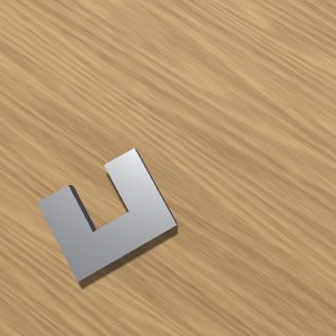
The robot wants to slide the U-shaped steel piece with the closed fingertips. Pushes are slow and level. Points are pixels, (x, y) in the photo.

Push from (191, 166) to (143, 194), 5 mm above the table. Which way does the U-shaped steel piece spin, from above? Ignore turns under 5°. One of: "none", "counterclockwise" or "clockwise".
none
